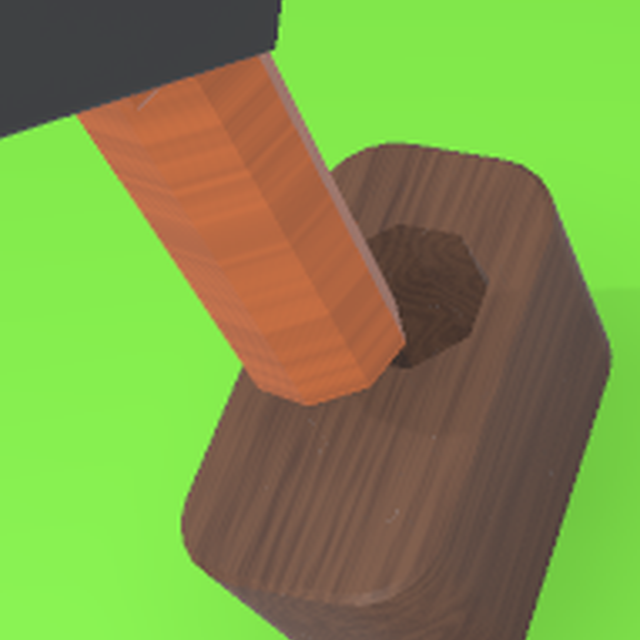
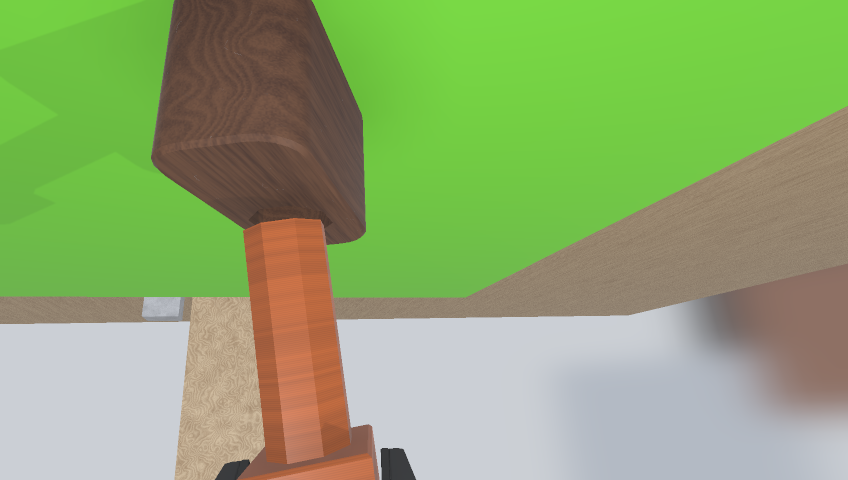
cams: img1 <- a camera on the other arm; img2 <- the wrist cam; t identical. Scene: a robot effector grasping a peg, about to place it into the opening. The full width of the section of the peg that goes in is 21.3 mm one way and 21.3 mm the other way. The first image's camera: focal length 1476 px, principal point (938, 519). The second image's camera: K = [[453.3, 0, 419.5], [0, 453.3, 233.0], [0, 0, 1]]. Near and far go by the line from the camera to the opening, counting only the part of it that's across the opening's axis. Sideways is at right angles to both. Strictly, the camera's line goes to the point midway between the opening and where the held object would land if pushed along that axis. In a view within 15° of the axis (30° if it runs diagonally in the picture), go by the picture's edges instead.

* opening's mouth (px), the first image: (403, 294)
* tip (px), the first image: (328, 343)
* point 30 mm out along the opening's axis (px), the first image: (331, 178)
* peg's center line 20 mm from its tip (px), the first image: (271, 247)
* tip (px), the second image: (285, 228)
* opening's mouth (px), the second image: (291, 221)
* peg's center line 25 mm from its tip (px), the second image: (295, 314)
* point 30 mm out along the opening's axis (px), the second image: (288, 313)
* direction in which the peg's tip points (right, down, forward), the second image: [-0.17, -0.97, 0.17]
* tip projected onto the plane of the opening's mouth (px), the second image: (286, 203)
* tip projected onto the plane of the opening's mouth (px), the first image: (347, 369)

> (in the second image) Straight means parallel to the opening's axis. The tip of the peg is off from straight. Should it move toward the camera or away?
away

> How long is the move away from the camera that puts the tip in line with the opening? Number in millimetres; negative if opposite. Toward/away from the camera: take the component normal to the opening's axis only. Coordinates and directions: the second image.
14.6

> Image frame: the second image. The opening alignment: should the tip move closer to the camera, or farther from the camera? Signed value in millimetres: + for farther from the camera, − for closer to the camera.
14.6

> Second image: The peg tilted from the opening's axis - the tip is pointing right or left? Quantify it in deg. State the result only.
8 degrees left

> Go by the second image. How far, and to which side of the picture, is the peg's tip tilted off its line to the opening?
8° to the left

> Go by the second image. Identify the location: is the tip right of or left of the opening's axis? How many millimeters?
1.8 mm left

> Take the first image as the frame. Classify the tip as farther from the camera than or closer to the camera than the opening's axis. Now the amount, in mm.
6.6 mm closer

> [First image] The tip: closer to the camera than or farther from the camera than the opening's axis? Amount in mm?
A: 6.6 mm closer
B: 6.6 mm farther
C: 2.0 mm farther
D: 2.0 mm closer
A
